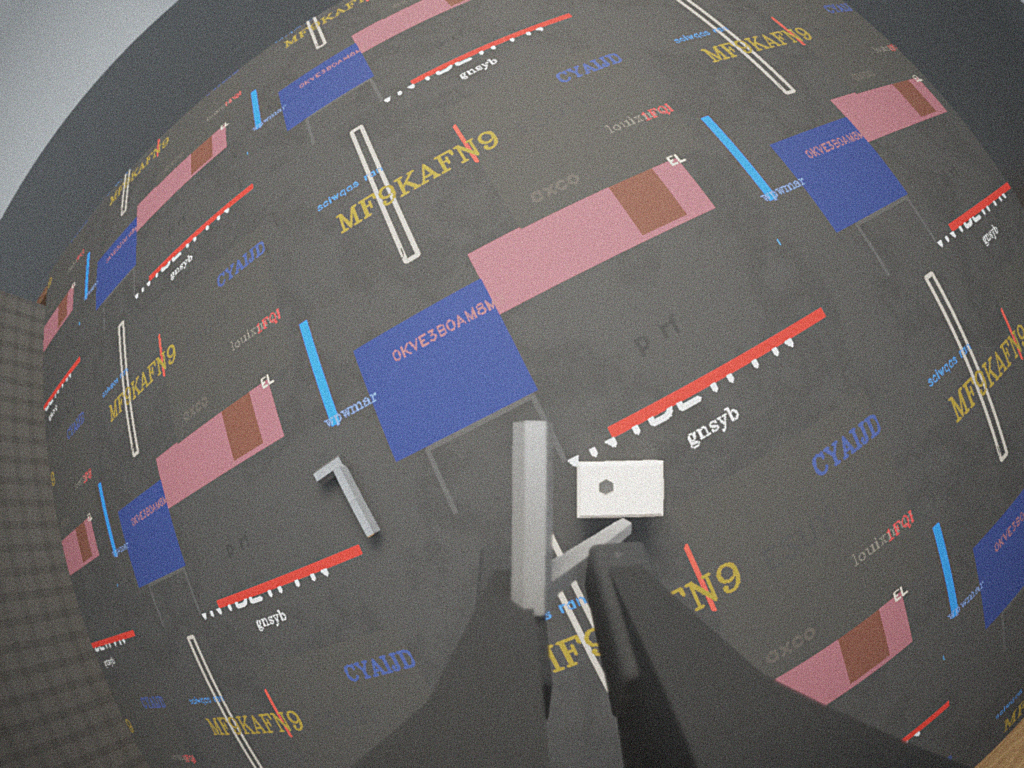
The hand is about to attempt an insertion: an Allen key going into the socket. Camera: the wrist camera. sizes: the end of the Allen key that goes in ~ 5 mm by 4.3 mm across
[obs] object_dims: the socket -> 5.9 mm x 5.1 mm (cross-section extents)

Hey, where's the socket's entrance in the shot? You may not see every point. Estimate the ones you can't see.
x=606, y=487
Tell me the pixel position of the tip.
x=623, y=527
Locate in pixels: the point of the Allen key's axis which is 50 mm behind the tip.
x=559, y=573
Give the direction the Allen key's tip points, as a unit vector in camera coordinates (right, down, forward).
[0.43, 0.16, 0.89]
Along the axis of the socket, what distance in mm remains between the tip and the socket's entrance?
Can't tell exactly when looking along the axis: about 30 to 46 mm. A look from the side would settle it.
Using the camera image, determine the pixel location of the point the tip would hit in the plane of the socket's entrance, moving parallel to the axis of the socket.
x=616, y=512
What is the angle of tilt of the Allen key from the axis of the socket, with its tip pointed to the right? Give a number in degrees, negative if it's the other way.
14
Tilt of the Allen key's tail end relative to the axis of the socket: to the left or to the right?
Left
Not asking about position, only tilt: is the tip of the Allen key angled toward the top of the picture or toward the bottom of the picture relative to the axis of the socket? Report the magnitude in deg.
Down, 1°
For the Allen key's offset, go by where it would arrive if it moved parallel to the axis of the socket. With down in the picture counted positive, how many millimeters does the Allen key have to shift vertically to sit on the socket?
-8 mm
